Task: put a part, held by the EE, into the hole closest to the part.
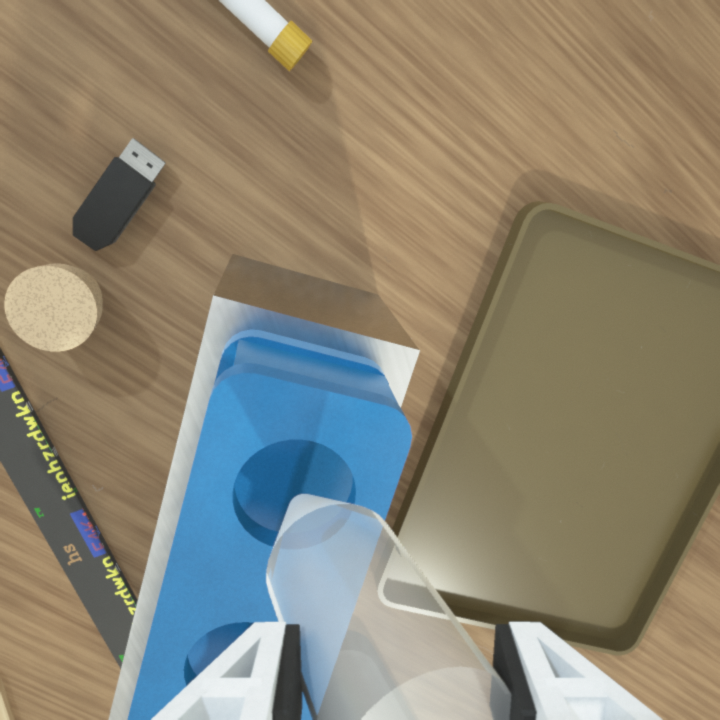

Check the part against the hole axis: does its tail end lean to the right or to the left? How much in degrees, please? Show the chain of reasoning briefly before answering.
Tip at (302, 506)
50 mm back along its center line: (377, 649)
If it were straight, that would be at (314, 662)
The difference has a component of 64.5 px to the right
At about 6.05 px/mm, that's 64.5 / 6.05 = 10.7 mm
Its tail end leans asin(10.7 / 50) = 12° that way, so its tip points to the left
Answer: right, 12°
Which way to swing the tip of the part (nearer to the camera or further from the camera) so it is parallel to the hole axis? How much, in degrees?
0°
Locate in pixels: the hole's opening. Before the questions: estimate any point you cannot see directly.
(294, 495)
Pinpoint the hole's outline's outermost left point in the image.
(232, 501)
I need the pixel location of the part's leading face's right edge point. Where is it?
(316, 504)
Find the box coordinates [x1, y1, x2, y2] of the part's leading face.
[288, 493, 316, 519]
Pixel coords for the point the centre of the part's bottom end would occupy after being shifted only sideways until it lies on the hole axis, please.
(295, 507)
